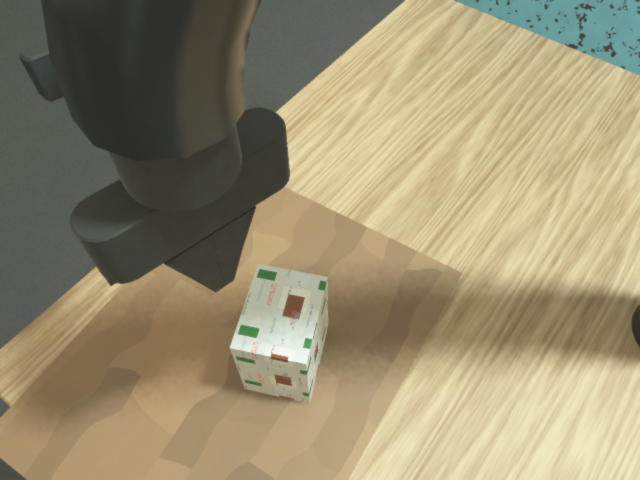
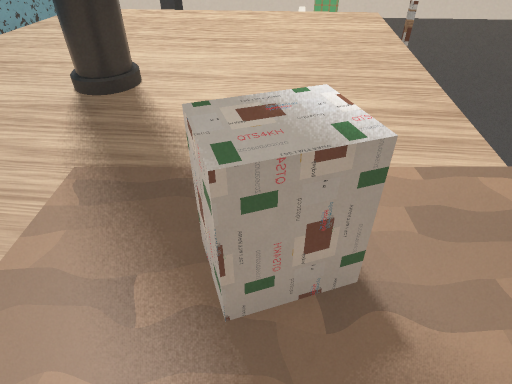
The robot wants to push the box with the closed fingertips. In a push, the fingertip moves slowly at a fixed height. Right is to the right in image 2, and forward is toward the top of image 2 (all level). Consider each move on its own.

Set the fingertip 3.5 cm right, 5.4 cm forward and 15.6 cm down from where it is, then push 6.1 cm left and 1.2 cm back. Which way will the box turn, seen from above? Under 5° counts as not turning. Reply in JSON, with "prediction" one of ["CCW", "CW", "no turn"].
{"prediction": "CCW"}

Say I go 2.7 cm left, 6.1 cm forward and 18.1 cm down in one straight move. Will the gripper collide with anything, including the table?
Yes.
